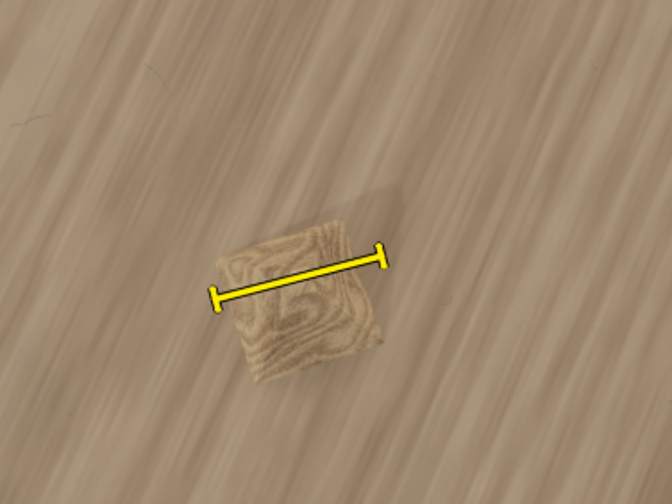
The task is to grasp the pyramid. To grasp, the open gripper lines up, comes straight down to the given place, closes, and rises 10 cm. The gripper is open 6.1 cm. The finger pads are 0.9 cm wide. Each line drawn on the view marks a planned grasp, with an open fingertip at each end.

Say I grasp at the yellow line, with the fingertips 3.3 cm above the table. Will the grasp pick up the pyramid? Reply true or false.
false
